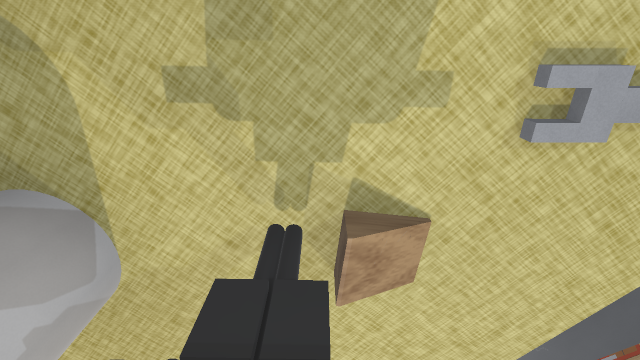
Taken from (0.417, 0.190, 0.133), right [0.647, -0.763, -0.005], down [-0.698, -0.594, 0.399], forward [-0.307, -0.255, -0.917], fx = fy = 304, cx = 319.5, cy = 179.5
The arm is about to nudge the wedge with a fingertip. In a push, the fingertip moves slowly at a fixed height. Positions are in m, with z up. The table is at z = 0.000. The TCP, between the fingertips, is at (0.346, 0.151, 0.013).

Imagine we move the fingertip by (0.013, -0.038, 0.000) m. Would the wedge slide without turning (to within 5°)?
Yes
